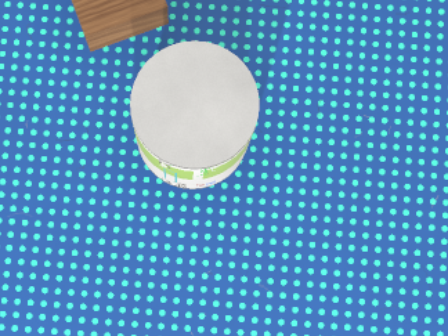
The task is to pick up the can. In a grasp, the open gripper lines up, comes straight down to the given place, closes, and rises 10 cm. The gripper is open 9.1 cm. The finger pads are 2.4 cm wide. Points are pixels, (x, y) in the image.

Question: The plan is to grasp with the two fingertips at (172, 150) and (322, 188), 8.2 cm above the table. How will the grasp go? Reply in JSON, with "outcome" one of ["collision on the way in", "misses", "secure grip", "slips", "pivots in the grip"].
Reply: {"outcome": "collision on the way in"}
